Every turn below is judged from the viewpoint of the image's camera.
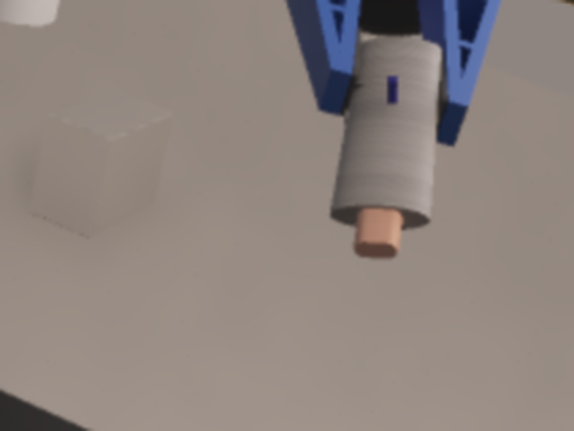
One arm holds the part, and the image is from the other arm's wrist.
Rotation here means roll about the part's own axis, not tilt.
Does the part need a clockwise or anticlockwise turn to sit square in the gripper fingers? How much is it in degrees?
16 degrees clockwise
